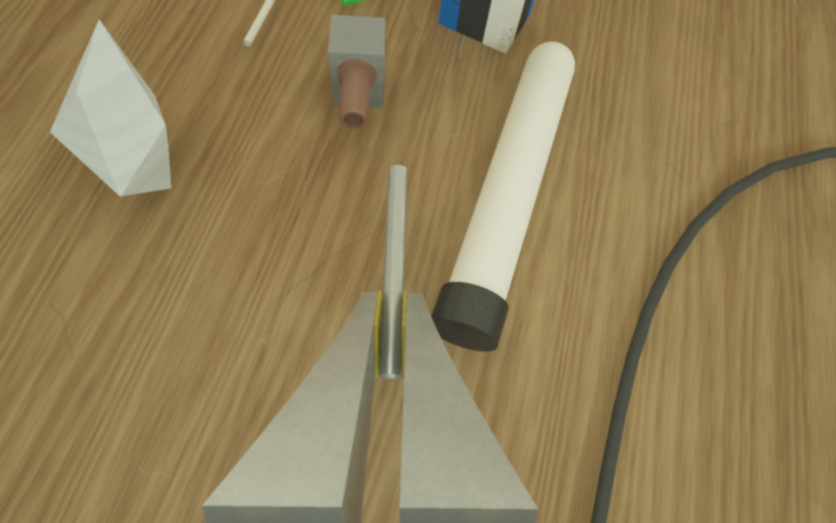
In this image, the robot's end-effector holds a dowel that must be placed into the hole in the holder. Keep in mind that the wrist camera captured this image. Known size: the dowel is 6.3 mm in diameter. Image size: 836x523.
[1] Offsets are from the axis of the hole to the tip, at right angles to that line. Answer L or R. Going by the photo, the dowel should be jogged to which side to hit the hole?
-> L
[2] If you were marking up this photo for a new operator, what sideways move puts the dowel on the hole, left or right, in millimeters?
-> Left, 15.0 mm
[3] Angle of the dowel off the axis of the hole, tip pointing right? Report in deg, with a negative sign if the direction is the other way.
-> 0
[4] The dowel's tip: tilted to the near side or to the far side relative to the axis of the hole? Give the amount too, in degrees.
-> Near side, 3°
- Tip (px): (398, 167)
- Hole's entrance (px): (353, 120)
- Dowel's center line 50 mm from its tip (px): (392, 319)
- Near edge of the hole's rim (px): (353, 113)
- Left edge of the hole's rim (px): (343, 119)
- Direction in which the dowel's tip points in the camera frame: [0.02, -0.93, 0.38]
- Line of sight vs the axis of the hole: 52°
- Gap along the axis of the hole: 18.2 mm
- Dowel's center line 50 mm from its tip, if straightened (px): (393, 317)
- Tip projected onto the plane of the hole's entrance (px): (399, 121)
